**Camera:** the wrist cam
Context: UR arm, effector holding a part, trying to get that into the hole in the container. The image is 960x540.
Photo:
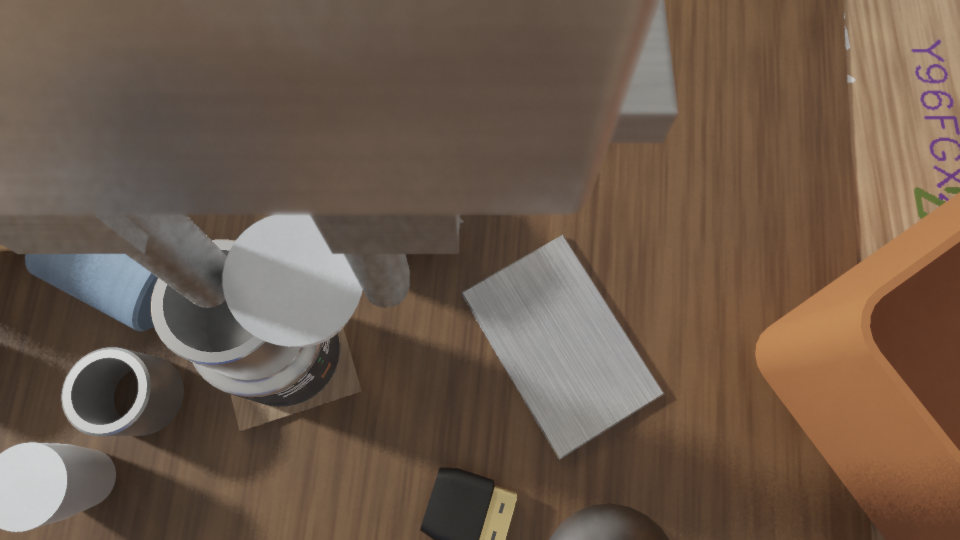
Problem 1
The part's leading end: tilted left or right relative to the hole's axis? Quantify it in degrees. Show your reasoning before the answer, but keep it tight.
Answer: Leading end at (304, 301)
30 mm back along its center line: (296, 281)
If it were straight, that would be at (280, 267)
The difference has a component of 16.6 px right
At about 5.17 px/mm, that's 16.6 / 5.17 = 3.2 mm
Its rear end leans asin(3.2 / 30) = 6° that way, so its leading end points left
=> Left, 6 degrees
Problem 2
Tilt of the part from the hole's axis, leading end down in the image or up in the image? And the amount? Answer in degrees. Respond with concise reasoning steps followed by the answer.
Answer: Leading end at (304, 301)
30 mm back along its center line: (296, 281)
If it were straight, that would be at (280, 267)
The difference has a component of 13.3 px down in the image
At about 4.9 px/mm, that's 13.3 / 4.9 = 2.7 mm
Its rear end leans asin(2.7 / 30) = 5° that way, so its leading end points up in the image
=> Up, 5 degrees
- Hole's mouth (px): (217, 300)
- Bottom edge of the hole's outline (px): (212, 352)
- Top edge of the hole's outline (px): (223, 249)
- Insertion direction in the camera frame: [-0.10, 0.27, 0.96]
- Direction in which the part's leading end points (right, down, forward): [-0.20, 0.17, 0.96]
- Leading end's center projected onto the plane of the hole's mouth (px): (306, 303)
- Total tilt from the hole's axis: 8 degrees
